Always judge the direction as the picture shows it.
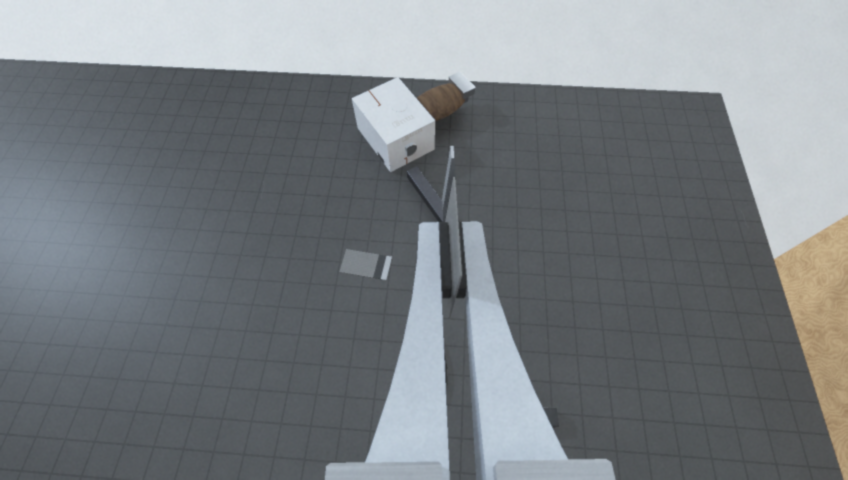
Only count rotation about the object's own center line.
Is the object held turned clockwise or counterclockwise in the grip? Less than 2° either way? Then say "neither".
Clockwise
